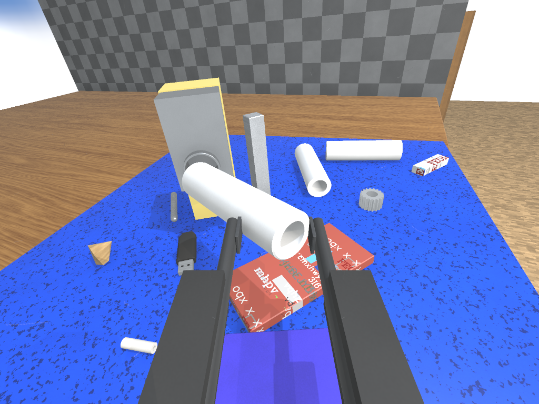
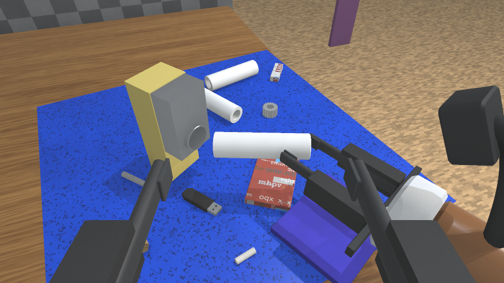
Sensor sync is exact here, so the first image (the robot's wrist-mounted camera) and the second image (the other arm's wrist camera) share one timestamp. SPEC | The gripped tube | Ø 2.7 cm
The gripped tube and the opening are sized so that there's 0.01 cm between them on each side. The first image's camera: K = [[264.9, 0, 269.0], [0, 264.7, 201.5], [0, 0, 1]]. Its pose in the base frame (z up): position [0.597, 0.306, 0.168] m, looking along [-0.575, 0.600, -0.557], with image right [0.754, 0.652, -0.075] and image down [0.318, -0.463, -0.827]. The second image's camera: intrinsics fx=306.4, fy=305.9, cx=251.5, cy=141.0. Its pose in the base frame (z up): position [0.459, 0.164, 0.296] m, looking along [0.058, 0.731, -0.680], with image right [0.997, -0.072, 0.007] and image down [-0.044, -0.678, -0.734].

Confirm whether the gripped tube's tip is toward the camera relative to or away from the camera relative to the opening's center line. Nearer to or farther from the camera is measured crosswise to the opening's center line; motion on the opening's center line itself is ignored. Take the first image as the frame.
toward
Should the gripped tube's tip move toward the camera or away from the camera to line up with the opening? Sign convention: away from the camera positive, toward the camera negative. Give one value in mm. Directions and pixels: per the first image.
4
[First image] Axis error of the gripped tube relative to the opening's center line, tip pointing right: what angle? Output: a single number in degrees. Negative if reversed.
-29
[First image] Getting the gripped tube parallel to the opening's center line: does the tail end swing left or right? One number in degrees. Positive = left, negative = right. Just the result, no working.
29
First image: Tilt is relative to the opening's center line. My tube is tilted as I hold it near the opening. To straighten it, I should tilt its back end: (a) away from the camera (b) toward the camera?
a
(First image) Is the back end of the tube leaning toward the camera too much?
Yes
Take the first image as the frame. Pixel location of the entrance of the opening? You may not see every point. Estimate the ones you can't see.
(202, 170)
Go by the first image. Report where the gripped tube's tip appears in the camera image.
(199, 179)
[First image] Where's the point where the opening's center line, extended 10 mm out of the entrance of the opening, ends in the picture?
(201, 175)
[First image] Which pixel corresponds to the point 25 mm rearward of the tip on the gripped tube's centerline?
(216, 190)
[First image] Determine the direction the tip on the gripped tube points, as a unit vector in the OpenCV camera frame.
[-0.66, -0.35, 0.67]
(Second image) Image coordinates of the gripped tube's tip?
(215, 144)
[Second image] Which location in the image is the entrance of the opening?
(197, 138)
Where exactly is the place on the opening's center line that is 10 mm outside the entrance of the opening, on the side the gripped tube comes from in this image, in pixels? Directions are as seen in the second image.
(204, 141)
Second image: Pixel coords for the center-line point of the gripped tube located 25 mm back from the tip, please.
(239, 145)
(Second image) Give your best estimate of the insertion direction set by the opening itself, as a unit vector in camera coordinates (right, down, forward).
[-0.82, -0.39, 0.42]
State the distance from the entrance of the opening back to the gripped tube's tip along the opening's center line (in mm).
25
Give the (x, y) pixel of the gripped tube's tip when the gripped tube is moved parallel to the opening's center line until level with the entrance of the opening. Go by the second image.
(197, 135)
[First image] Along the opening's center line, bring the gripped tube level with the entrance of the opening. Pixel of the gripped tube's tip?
(200, 165)
